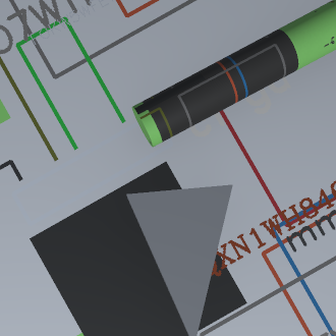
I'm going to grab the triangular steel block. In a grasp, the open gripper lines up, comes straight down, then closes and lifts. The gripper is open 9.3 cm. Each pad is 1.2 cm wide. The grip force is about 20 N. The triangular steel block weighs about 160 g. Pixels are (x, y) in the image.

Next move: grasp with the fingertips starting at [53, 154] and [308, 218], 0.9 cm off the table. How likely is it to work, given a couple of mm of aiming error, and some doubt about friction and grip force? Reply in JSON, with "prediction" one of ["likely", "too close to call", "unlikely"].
{"prediction": "too close to call"}
